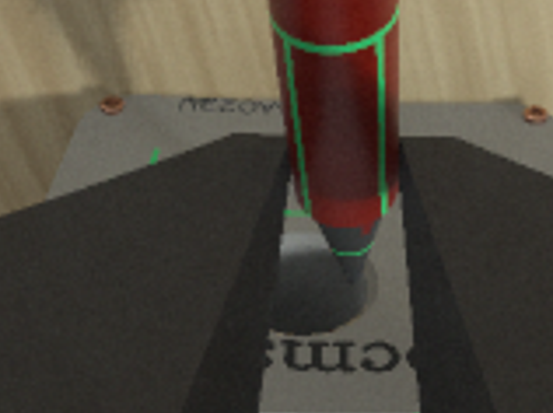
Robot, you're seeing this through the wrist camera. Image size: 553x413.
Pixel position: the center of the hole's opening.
(302, 281)

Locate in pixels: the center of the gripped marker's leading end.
(353, 281)

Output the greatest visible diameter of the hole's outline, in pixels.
131 px

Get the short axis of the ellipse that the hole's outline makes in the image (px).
90 px

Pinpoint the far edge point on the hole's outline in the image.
(304, 238)

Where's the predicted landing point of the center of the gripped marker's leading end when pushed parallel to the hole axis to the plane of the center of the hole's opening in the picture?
(352, 296)

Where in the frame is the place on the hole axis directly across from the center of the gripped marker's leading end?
(302, 266)

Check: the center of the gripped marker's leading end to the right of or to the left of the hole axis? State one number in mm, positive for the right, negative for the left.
8

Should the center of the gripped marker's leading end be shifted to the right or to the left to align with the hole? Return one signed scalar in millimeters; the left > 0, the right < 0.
8

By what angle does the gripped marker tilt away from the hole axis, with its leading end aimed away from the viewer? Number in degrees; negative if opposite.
16.9

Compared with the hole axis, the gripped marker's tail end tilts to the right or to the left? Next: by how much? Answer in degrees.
Left, 3.3°

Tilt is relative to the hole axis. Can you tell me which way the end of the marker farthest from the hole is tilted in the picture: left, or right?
Left

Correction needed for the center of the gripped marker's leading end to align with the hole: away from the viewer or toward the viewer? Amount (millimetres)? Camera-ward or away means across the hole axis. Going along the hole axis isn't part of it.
Away, 3 mm
